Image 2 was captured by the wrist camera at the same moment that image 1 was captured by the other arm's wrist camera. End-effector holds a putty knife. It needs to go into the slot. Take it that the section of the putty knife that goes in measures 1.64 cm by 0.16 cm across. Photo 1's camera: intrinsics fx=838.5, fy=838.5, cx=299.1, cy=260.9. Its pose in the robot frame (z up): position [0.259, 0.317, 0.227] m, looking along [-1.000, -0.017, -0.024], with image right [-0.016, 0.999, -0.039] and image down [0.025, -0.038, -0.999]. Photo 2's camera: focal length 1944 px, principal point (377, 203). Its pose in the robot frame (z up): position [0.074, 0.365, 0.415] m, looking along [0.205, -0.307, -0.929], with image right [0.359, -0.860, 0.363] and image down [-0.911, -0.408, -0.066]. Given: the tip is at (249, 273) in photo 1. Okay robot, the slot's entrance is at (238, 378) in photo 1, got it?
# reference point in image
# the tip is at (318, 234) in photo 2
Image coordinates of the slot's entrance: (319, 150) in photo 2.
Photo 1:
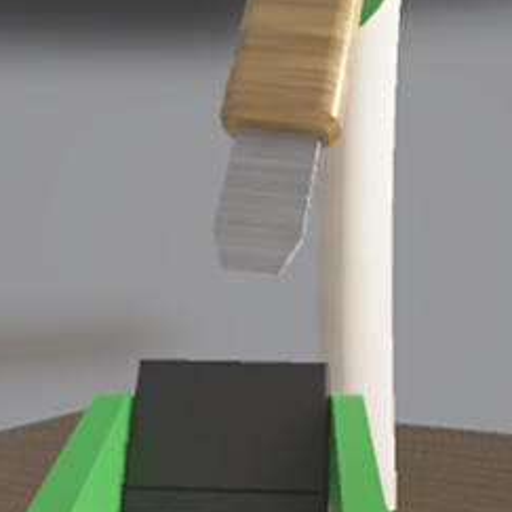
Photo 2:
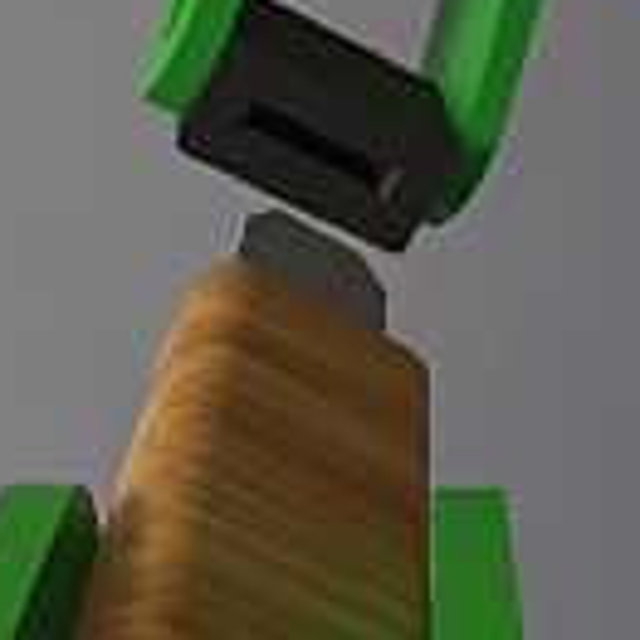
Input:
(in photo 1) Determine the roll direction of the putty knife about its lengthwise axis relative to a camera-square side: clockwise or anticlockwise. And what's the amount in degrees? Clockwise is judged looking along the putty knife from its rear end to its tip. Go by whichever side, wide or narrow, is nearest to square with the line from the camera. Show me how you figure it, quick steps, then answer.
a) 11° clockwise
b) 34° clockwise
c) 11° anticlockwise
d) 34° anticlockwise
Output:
Across its tip, its midline runs from (221, 270) to (277, 277)
Square to the camera, that would run from (221, 268) to (277, 279)
So it's rolled about 11° clockwise
Answer: a

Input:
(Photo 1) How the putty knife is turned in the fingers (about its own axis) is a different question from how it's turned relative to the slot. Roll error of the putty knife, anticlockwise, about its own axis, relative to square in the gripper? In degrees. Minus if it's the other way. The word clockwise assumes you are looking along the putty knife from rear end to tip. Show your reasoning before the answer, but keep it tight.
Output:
Across its tip, its midline runs from (221, 270) to (277, 277)
Square in the fingers, that would run from (223, 264) to (274, 283)
So it's rolled about 30° clockwise
Answer: -30

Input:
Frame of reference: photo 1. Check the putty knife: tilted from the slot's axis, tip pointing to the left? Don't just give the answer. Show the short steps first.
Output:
Tip at (249, 273)
50 mm back along its center line: (293, 61)
If it were straight, that would be at (265, 61)
The difference has a component of 27.9 px to the right
At about 4.85 px/mm, that's 27.9 / 4.85 = 5.8 mm
Its rear end leans asin(5.8 / 50) = 7° that way, so its tip points to the left
Answer: yes

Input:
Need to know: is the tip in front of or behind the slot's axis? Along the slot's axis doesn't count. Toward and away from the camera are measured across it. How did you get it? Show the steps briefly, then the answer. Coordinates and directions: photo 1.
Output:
Photo 1: tip at (249, 273), slot at (238, 378)
Photo 2: tip at (318, 234), slot at (319, 150)
Let g be the gap along the axis, d the offset away from photo 1's camera, and s the offset to the right in photo 1
s ≈ 0.5 mm
In photo 1 it looks 18.5 mm out along the axis: 0.93 g - 0.36 d = 18.5
In photo 2 it looks 8.8 mm out along the axis: 0.36 g + 0.81 d - 0.46 s = 8.8
Solving: g = 20.7 mm, d = 2.0 mm
Answer: behind

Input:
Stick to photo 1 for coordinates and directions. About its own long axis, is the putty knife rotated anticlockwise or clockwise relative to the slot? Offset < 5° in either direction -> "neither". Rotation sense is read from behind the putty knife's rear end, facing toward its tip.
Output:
neither

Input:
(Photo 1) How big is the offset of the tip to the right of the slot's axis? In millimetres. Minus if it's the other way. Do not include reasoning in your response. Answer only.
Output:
+0.5
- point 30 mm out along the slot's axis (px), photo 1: (250, 222)
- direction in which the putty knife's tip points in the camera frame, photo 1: [-0.15, 0.87, -0.48]
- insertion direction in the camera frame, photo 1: [-0.03, 0.87, -0.49]
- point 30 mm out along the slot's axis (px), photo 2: (334, 256)
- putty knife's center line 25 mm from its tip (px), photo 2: (304, 325)
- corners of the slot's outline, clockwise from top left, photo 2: (257, 106), (392, 173), (380, 193), (245, 127)
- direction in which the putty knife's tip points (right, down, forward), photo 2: [0.02, -0.33, 0.94]
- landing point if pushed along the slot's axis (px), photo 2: (309, 163)
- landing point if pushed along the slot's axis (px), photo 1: (241, 383)
